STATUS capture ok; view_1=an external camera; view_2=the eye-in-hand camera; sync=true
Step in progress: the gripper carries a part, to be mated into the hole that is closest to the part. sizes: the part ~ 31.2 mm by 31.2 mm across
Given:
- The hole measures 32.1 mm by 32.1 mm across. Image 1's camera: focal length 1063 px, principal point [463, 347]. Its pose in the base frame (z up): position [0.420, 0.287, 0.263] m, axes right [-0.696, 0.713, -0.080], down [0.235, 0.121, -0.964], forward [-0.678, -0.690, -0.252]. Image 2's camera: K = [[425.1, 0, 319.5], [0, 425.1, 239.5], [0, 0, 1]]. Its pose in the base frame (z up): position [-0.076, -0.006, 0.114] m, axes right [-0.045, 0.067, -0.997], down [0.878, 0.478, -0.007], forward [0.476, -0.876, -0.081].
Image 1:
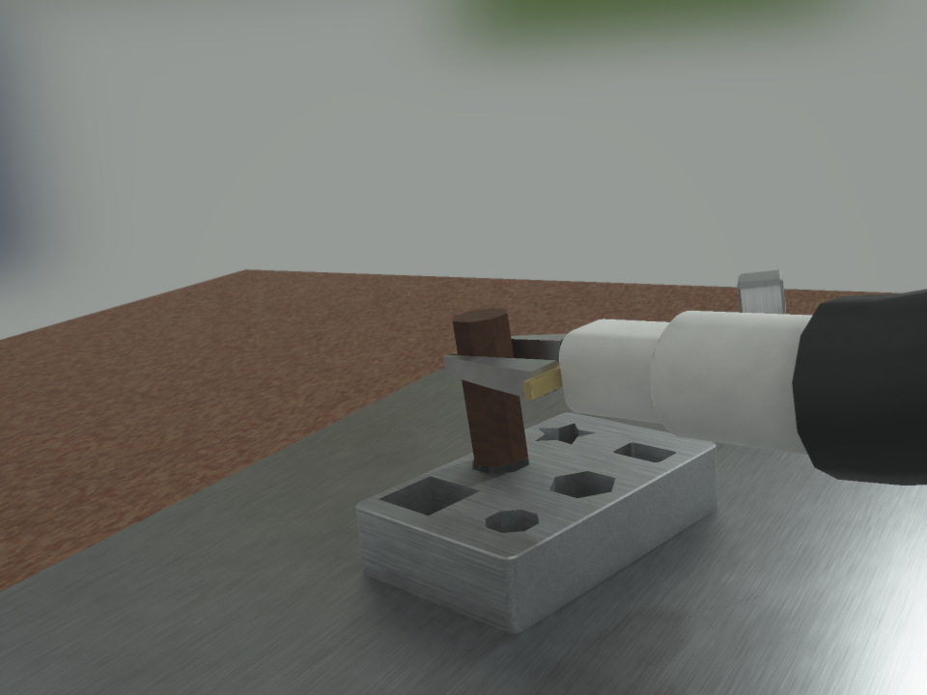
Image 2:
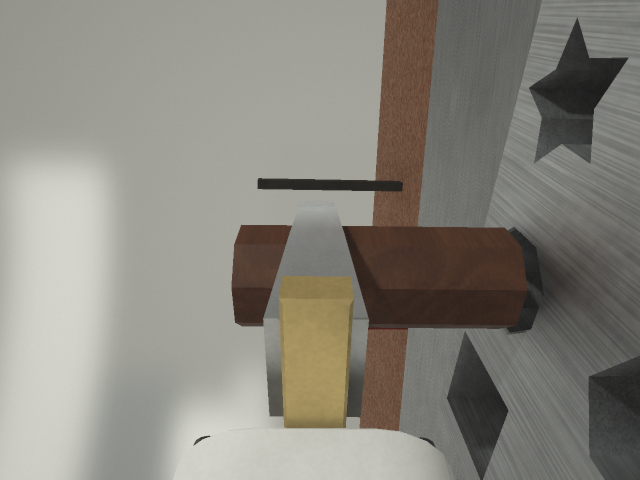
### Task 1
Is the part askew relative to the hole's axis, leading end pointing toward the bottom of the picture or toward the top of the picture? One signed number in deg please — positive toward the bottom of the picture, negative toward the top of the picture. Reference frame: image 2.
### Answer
1

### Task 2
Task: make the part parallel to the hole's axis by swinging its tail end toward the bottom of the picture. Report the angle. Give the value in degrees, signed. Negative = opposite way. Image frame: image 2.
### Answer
1

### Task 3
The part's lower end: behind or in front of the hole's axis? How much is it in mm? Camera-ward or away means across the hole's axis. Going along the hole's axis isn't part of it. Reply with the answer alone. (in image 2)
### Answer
In front, 0.6 mm

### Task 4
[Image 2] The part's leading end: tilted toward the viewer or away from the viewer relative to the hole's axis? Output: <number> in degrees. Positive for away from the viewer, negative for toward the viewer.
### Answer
-4

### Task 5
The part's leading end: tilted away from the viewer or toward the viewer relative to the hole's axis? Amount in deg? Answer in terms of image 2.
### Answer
Toward, 4 degrees
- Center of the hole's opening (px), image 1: [500, 462]
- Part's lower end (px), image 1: [501, 456]
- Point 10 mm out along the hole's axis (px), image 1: [499, 446]
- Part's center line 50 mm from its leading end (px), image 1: [488, 374]
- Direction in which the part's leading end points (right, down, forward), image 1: [0.15, 0.96, 0.23]
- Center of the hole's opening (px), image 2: [510, 281]
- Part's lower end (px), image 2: [502, 278]
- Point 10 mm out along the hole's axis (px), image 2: [481, 281]
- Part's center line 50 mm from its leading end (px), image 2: [350, 277]
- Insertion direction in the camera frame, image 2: [1.00, 0.01, 0.08]
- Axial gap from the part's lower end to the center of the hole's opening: 3.2 mm
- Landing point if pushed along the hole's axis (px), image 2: [511, 278]
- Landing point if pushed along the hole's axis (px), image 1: [501, 461]
